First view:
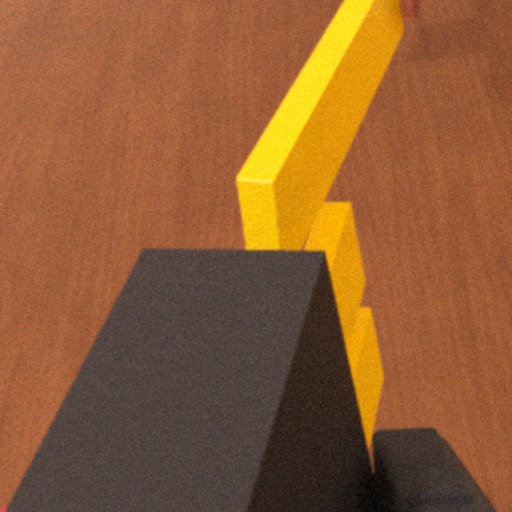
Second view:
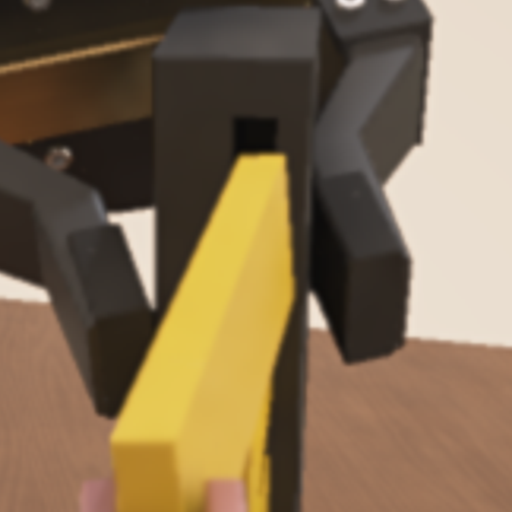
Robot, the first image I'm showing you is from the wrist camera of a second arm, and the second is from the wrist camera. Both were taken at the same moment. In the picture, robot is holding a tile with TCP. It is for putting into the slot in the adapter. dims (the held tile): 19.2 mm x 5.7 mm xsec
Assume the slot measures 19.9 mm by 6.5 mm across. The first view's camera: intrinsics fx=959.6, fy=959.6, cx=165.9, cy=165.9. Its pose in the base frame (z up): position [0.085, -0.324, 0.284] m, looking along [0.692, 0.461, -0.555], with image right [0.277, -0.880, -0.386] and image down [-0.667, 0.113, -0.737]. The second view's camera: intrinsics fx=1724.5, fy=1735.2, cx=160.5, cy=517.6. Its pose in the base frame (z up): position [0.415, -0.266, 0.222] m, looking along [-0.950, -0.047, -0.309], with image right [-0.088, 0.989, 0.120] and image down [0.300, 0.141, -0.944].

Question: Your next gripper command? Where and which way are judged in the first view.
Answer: Tilt the tile's back end 5° left, pivoting on its tip. Twist it 5° clockwise, as seen from its back end. Shift the tile 3 mm right and 1 mm to the near side. Then guide it straight in.
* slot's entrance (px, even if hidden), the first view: [237, 353]
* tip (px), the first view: [261, 232]
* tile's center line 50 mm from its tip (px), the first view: [343, 79]
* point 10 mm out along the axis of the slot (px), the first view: [256, 301]
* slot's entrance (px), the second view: [253, 185]
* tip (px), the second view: [267, 227]
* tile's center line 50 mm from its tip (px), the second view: [216, 366]
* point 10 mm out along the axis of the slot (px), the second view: [250, 201]
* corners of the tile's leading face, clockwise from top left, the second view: [240, 157], [284, 155], [292, 295], [250, 296]
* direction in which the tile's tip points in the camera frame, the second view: [0.16, -0.45, 0.88]
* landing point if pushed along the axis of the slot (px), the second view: [274, 184]
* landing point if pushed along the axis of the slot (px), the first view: [215, 350]
